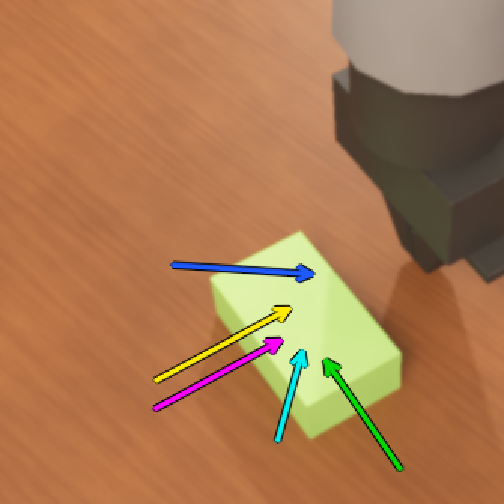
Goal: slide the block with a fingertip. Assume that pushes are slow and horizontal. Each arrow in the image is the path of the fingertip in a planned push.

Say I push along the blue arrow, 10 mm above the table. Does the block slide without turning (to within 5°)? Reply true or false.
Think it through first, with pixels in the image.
The push goes from (173, 265) to (311, 274).
In the image, it goes mostly right.
The center of mass is at (305, 332).
The push's line passes above the center of mass.
Pushing right, above the center of mass, turns it clockwise.
Answer: false
